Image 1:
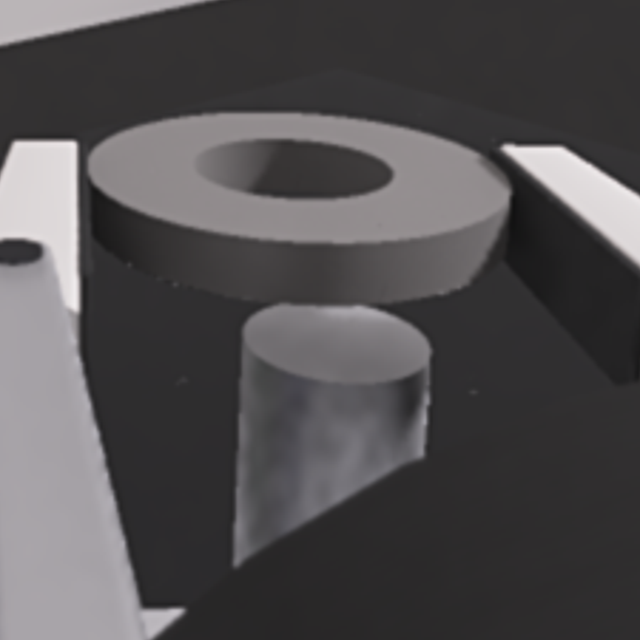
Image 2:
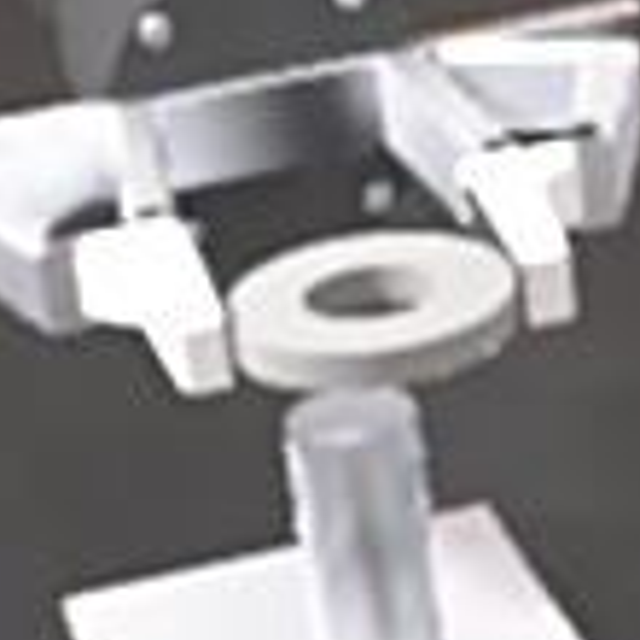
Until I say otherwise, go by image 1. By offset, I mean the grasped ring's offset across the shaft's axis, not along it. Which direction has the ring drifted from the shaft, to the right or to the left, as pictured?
It has drifted to the left.
